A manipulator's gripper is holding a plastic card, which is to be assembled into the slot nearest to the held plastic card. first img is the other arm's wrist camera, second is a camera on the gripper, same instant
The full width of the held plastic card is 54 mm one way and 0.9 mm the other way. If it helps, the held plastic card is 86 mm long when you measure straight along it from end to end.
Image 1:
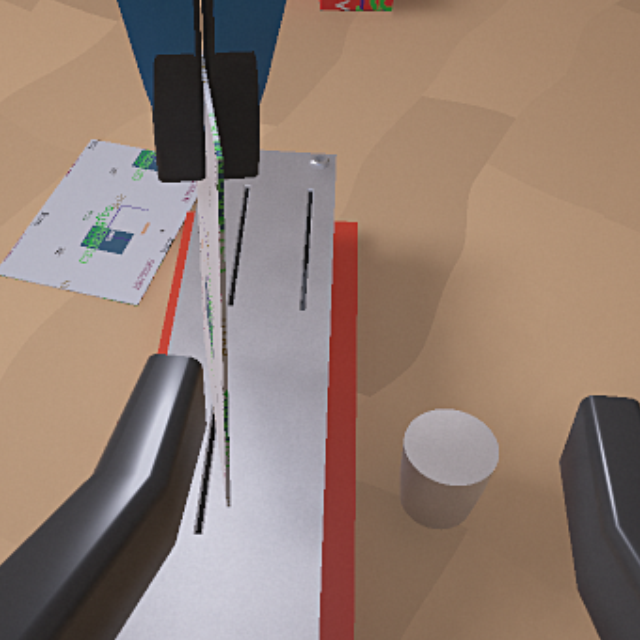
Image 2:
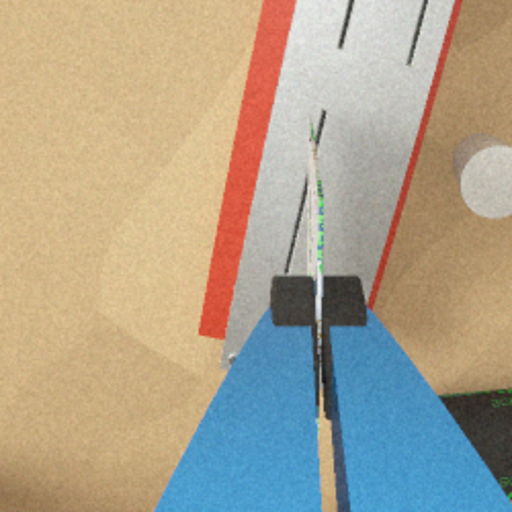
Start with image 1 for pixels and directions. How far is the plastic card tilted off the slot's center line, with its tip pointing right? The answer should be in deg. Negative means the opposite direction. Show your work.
Tip at x=216, y=416
50 mm back along its center line: x=209, y=246
If it were straight, that would be at x=208, y=256
The difference has a component of 1.8 px right
At about 5.13 px/mm, that's 1.8 / 5.13 = 0.4 mm
Its tail end leans asin(0.4 / 50) = 0° that way
=> 0

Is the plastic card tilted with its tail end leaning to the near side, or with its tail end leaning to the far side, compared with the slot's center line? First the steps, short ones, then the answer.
Tip at x=216, y=416
50 mm back along its center line: x=209, y=246
If it were straight, that would be at x=208, y=256
The difference has a component of 10.7 px to the far side
At about 3.4 px/mm, that's 10.7 / 3.4 = 3.1 mm
Its tail end leans asin(3.1 / 50) = 4° that way, so its tip points to the near side
=> Far side

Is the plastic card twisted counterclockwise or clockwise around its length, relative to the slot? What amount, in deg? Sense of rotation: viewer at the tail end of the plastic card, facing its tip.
Counterclockwise, 12°
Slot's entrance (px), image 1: x=211, y=436
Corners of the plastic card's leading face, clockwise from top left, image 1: x=204, y=343, x=208, y=342, x=230, y=502, x=225, y=502
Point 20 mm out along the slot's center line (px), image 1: x=209, y=383
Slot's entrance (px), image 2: x=304, y=196
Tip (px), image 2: x=309, y=206
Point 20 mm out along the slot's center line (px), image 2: x=304, y=220
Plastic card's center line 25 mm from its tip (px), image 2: x=310, y=234
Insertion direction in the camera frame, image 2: [-0.01, -0.48, 0.88]
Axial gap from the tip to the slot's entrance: 8.2 mm
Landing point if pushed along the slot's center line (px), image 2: x=308, y=196
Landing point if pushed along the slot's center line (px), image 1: x=217, y=436

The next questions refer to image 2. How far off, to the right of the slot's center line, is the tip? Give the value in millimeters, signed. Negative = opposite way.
1.3
